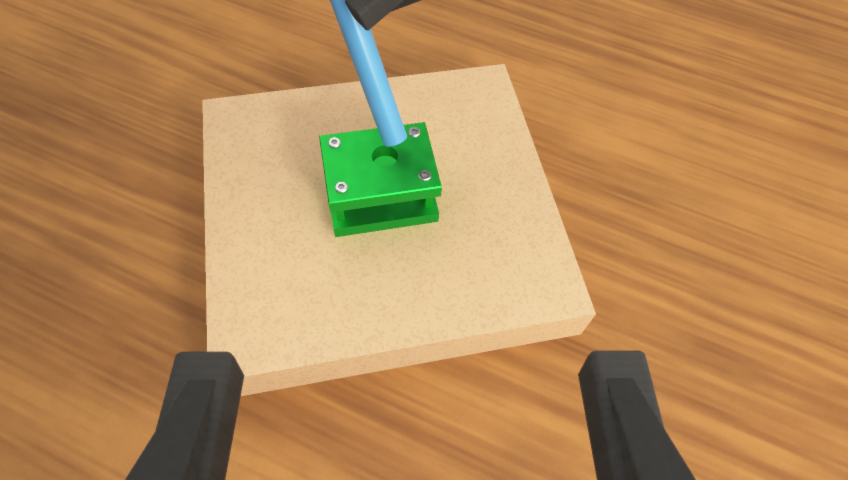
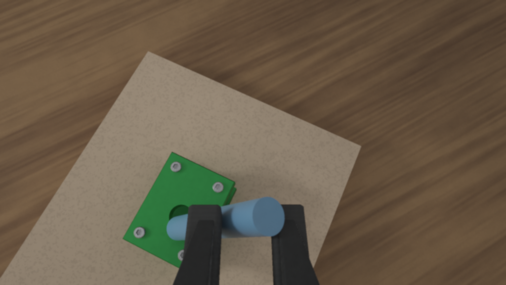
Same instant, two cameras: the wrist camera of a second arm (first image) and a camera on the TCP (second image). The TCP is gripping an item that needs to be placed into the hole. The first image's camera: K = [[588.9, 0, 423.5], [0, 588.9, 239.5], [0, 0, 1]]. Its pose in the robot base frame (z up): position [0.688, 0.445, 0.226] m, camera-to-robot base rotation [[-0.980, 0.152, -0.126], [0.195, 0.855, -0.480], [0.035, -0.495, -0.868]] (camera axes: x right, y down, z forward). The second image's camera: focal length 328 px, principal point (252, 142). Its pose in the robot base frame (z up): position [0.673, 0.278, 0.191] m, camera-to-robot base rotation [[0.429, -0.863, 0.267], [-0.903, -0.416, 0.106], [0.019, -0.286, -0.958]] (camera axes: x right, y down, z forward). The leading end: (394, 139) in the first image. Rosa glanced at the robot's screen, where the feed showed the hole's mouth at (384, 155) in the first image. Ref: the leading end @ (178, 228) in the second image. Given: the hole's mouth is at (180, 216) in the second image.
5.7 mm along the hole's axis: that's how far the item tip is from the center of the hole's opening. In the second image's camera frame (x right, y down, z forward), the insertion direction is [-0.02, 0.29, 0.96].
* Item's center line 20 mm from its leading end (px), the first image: (377, 90)
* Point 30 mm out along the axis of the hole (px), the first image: (382, 100)
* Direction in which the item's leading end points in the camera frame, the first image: [0.28, 0.78, 0.56]
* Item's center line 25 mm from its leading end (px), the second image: (202, 224)
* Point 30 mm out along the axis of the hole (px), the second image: (163, 210)
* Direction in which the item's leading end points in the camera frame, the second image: [-0.53, 0.26, 0.81]
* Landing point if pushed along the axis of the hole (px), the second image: (180, 228)
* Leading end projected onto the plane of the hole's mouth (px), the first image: (395, 149)
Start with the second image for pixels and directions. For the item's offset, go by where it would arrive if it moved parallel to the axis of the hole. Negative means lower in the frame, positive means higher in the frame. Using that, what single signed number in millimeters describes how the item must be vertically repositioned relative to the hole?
+5.1 mm
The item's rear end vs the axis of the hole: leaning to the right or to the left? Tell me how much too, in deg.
31° right
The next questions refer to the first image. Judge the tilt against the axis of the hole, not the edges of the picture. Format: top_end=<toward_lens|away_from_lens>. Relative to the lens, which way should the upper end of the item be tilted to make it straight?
top_end=toward_lens
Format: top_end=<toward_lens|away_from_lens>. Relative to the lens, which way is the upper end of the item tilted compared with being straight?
top_end=away_from_lens
